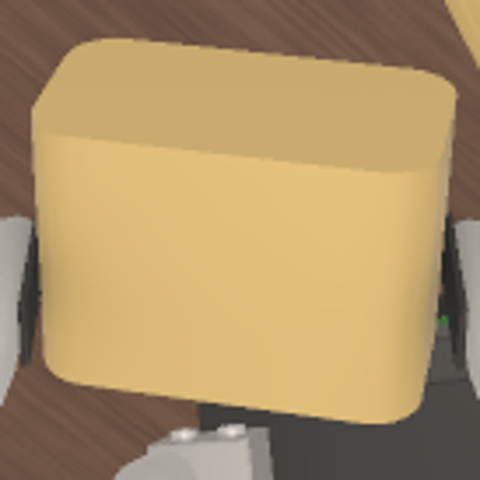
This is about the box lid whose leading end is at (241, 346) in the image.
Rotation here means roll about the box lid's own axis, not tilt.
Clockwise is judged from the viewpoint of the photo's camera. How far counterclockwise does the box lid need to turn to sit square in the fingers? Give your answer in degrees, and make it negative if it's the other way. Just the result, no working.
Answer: 11

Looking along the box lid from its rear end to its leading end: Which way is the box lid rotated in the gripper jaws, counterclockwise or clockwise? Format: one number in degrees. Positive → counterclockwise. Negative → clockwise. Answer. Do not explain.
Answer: -11

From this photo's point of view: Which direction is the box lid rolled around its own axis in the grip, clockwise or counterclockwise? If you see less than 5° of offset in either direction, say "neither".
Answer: Clockwise
